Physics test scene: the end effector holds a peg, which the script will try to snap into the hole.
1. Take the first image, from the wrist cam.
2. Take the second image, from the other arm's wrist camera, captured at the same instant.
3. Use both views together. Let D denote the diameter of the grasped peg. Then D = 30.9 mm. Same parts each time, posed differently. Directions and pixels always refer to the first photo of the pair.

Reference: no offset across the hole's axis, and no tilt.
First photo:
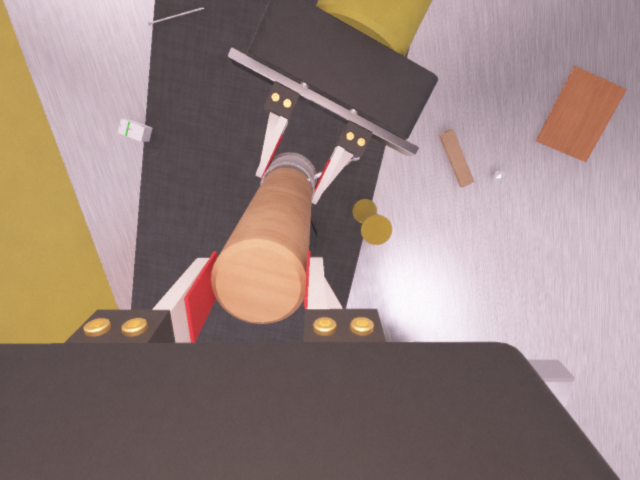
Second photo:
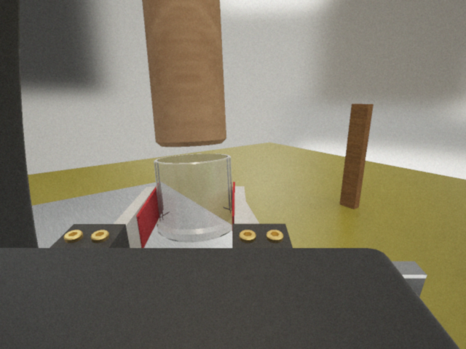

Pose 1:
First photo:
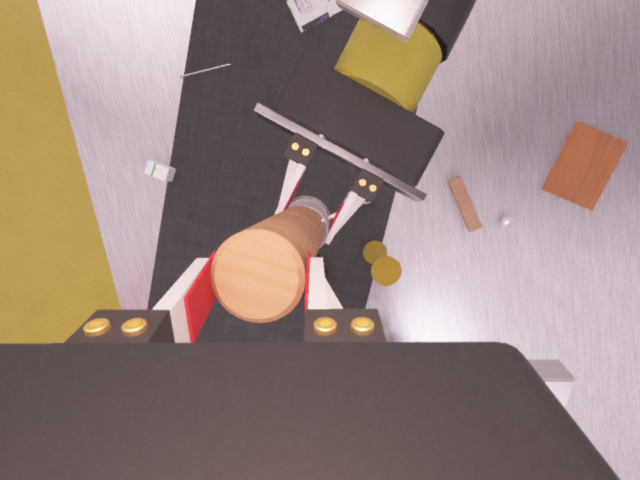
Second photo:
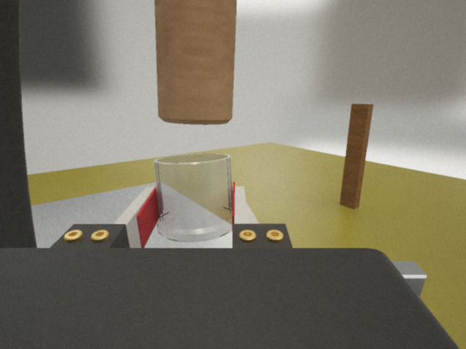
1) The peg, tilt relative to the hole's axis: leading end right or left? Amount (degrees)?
right, 2°
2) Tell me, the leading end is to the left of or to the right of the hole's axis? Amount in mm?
left, 1 mm
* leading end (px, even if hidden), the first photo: (299, 230)
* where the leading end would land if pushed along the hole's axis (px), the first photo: (301, 224)
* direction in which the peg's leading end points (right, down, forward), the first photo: [0.06, -0.16, 0.99]
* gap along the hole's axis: 16 mm

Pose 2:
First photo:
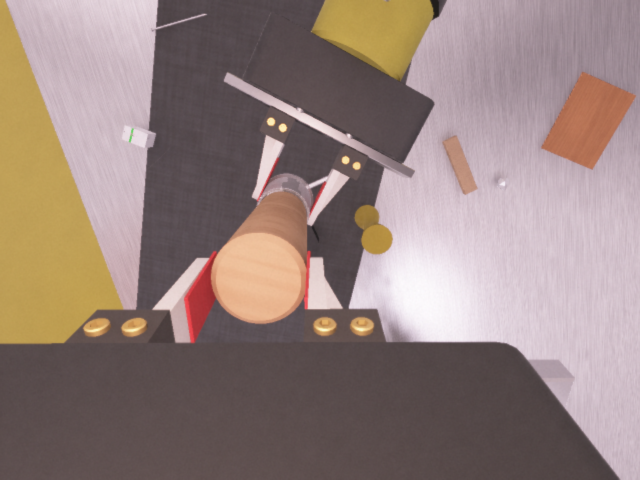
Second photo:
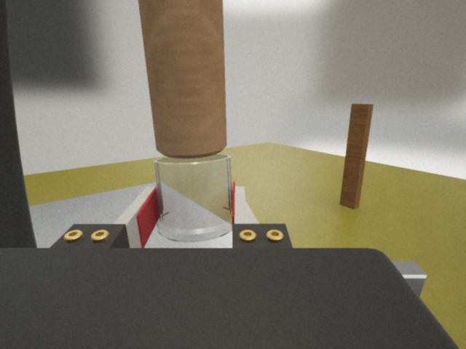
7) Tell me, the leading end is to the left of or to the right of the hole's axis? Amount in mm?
0 mm
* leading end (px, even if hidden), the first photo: (281, 215)
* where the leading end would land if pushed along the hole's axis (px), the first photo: (282, 214)
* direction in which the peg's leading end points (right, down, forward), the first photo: [-0.04, -0.24, 0.97]
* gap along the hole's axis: 4 mm

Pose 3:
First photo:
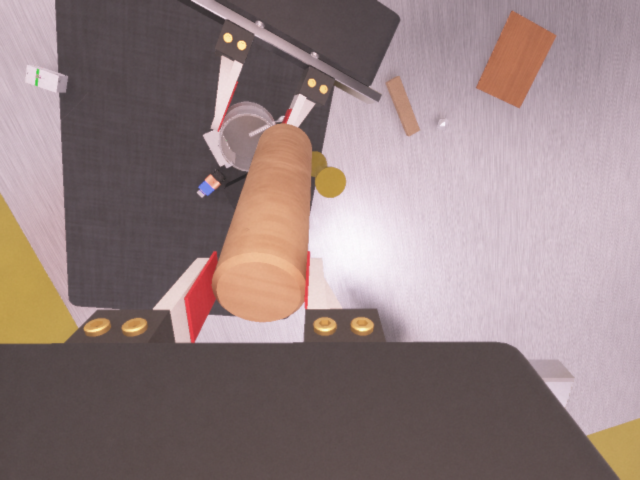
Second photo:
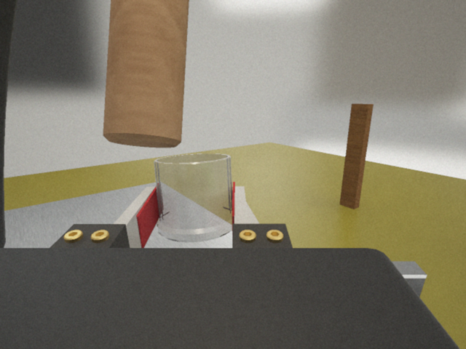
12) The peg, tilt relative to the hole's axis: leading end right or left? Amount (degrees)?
right, 10°
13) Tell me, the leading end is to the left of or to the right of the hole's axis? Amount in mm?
right, 20 mm
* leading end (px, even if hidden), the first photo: (285, 148)
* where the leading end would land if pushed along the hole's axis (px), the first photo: (283, 145)
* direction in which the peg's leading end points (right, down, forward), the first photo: [0.00, -0.59, 0.81]
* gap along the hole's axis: 8 mm
